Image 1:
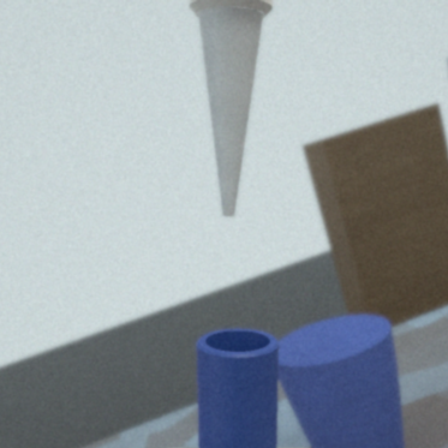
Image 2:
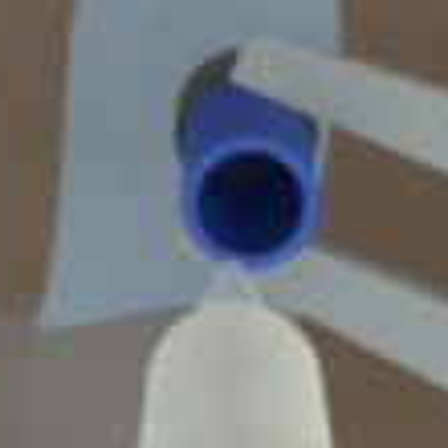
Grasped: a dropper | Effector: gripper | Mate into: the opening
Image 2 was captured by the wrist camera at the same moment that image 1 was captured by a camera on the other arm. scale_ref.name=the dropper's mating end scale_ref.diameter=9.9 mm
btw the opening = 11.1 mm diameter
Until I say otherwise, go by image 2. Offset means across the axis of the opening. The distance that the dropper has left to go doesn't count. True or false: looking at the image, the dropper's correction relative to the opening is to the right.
True

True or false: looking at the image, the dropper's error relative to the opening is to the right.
False

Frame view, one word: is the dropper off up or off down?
down

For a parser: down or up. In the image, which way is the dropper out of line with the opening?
down

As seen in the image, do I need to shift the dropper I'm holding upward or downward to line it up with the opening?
upward
